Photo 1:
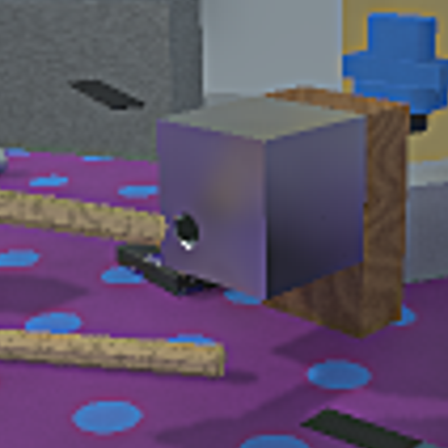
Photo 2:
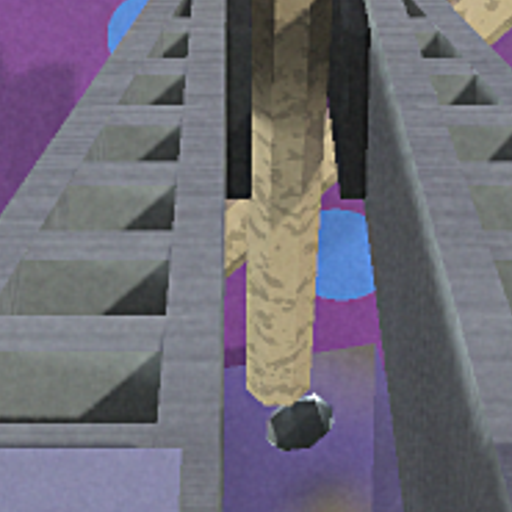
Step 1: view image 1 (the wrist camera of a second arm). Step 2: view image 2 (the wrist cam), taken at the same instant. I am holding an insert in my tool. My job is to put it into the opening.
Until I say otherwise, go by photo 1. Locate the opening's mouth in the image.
(185, 229)

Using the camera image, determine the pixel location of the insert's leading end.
(159, 230)

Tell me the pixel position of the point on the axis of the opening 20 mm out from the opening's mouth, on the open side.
(126, 249)

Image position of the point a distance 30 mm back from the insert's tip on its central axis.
(47, 213)

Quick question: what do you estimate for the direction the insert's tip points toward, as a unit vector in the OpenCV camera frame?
[0.88, 0.08, 0.47]

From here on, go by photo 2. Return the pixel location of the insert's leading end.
(277, 377)

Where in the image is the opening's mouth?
(299, 422)

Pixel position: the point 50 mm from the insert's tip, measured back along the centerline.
(286, 114)

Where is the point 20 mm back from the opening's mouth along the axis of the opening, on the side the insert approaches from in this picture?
(254, 294)

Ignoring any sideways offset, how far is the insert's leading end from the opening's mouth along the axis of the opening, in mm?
9.1 mm

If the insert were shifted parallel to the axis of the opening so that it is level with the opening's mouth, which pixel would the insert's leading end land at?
(297, 435)

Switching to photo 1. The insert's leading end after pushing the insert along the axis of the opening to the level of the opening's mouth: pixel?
(185, 221)

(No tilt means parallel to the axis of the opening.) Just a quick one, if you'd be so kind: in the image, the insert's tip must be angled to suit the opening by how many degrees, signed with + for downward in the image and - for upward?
-24°

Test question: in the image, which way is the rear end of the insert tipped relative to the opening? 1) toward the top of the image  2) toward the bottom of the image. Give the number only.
1

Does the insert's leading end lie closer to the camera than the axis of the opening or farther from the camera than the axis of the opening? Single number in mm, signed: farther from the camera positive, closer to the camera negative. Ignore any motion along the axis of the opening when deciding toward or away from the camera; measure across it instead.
-0.9

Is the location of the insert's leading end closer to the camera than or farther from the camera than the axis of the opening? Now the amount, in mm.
Closer, 0.9 mm

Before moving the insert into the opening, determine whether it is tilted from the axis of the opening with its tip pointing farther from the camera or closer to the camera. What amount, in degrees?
Closer, 10 deg

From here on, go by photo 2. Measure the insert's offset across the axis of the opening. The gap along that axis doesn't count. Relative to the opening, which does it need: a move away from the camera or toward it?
away

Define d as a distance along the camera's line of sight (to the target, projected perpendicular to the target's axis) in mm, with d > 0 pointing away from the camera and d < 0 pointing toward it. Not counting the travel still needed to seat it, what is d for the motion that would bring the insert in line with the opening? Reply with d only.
2.0
